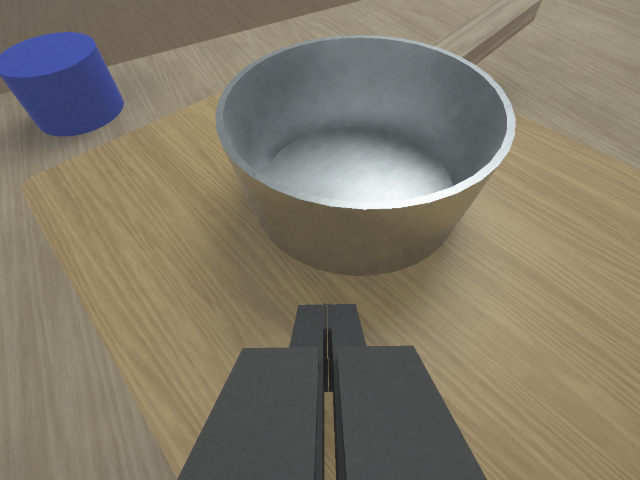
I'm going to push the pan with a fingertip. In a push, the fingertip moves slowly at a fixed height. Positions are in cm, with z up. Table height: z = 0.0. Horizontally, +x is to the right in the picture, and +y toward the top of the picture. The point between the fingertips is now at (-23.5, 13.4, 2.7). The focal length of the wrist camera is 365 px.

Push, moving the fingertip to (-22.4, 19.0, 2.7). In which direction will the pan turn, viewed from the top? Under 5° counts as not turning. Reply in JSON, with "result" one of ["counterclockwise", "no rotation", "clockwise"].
{"result": "no rotation"}
